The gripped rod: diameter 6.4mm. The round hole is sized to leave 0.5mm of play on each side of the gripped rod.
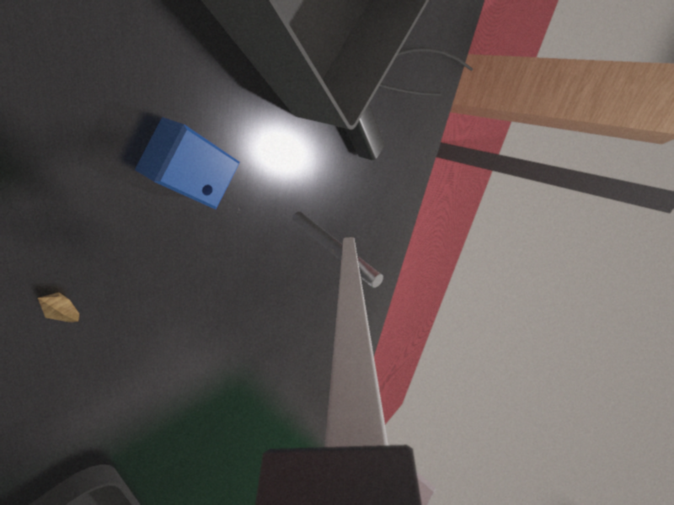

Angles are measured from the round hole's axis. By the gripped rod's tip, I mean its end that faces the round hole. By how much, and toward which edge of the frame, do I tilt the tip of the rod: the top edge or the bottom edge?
9.5° toward the bottom edge

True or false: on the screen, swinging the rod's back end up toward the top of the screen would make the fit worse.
False

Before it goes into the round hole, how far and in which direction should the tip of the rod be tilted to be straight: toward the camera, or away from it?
7.1° toward the camera

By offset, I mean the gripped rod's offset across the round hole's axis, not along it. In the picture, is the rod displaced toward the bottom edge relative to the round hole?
No

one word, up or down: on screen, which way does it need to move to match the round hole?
down

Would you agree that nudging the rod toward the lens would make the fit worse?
No

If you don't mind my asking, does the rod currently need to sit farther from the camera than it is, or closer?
closer
